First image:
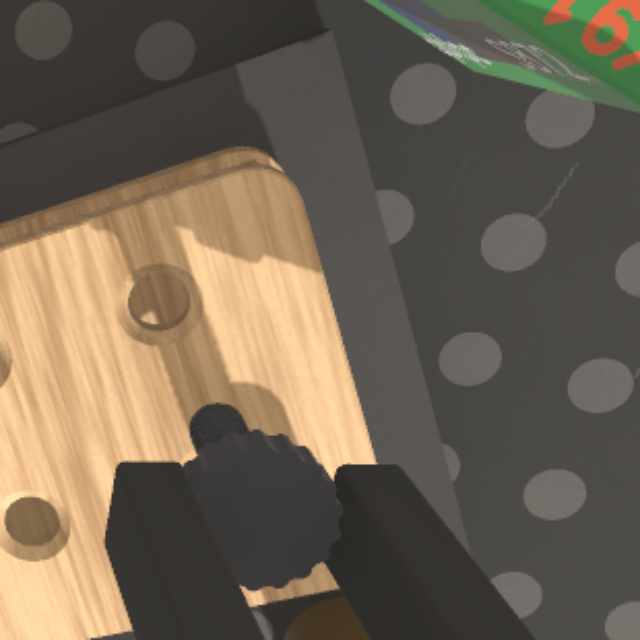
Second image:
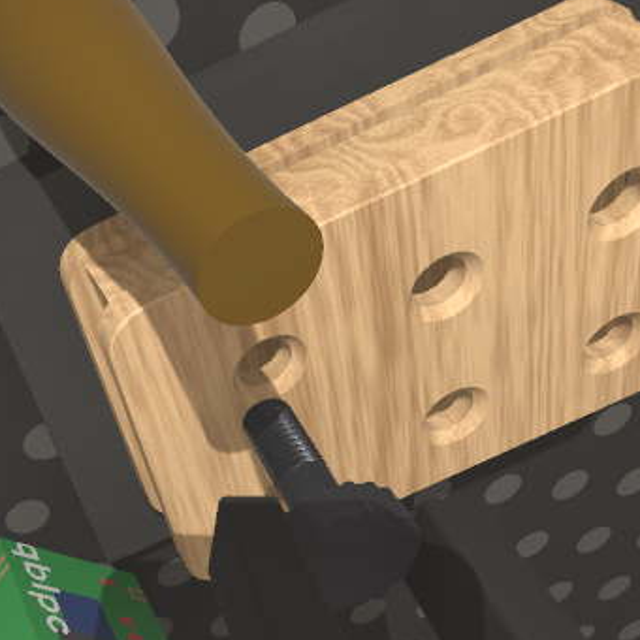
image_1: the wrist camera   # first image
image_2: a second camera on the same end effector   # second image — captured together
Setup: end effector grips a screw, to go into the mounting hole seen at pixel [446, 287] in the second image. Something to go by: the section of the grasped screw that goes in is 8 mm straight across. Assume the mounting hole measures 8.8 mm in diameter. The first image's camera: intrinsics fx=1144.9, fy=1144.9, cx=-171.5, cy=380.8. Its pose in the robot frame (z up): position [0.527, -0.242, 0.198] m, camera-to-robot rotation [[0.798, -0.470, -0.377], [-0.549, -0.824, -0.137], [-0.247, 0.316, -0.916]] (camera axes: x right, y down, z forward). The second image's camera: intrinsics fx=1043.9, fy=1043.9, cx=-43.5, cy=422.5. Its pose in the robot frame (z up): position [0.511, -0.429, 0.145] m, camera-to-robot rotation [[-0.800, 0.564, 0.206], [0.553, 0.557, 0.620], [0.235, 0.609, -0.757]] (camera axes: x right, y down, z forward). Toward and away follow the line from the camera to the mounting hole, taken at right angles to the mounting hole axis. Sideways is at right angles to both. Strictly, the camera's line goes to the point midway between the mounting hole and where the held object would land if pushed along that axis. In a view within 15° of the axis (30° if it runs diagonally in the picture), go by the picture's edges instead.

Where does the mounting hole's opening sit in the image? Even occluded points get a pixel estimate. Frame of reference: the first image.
(30, 526)
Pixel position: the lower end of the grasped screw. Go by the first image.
(215, 427)
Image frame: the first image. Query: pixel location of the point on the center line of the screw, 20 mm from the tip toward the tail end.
(241, 482)
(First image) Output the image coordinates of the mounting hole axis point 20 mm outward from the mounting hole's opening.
(18, 587)
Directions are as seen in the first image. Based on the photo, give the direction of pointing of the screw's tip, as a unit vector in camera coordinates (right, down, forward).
[0.15, -0.32, 0.94]
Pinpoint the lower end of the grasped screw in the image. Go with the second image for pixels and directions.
(266, 416)
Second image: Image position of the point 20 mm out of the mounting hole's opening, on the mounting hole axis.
(533, 363)
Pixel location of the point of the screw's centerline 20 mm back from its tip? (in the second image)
(317, 503)
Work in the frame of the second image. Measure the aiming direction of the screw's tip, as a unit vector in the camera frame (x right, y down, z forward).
[-0.14, -0.62, 0.77]
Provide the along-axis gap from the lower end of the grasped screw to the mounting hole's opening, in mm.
0.5
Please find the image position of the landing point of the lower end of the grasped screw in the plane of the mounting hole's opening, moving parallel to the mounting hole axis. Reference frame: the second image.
(264, 415)
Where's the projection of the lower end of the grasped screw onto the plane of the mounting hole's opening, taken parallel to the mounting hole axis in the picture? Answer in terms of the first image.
(215, 425)
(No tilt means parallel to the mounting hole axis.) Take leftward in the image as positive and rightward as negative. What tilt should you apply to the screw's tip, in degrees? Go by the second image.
4°
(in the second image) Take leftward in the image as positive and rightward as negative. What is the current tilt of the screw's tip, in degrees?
-4°
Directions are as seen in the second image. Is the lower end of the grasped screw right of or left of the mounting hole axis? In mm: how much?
32.1 mm left
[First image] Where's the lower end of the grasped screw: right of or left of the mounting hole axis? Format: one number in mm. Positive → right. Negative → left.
26.7
